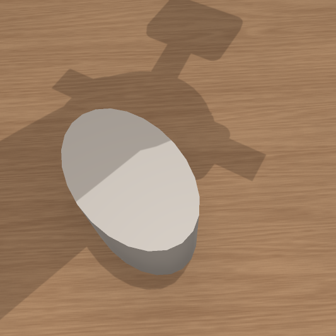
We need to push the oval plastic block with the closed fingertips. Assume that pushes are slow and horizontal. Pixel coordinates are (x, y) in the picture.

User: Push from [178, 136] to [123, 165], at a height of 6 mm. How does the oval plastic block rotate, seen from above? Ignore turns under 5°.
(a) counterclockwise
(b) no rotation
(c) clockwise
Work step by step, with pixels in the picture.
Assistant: In the picture, it goes mostly left.
The center of mass is at [134, 193]. Projected to the push's height, it's at [138, 206].
The push's line passes above the center of mass.
Pushing left, above the center of mass, turns it counterclockwise.
Answer: a
